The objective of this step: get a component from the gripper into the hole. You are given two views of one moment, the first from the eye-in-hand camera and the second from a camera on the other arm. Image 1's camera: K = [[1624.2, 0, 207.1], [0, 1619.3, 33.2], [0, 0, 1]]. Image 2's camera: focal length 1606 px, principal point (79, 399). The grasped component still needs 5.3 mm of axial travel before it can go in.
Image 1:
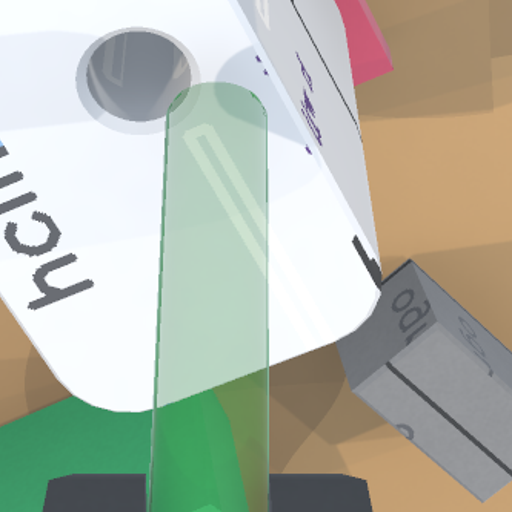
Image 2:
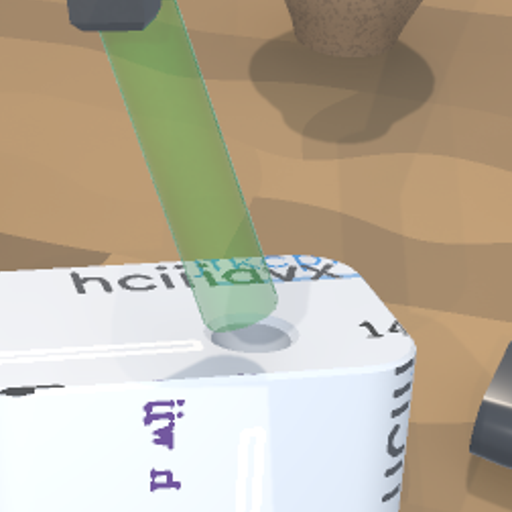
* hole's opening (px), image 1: (138, 82)
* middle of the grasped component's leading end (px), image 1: (216, 109)
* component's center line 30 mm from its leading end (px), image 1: (210, 415)
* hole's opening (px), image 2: (251, 332)
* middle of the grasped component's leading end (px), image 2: (242, 316)
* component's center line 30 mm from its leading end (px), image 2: (157, 72)
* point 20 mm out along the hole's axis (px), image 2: (260, 176)
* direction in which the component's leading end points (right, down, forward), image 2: [0.35, 0.88, 0.31]
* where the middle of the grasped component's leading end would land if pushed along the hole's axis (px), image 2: (240, 357)
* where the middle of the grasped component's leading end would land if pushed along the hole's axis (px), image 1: (216, 80)
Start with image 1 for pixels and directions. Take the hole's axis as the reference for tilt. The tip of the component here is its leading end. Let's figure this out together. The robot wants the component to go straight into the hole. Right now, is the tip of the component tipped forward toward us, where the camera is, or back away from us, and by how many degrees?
Forward toward us, 22 degrees.
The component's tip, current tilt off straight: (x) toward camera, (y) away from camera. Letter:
x
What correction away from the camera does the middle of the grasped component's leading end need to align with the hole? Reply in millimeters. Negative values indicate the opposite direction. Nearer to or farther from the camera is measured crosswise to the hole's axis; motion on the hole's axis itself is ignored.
0.5
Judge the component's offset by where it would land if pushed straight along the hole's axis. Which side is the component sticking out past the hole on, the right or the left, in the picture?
right
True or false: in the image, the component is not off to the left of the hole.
True
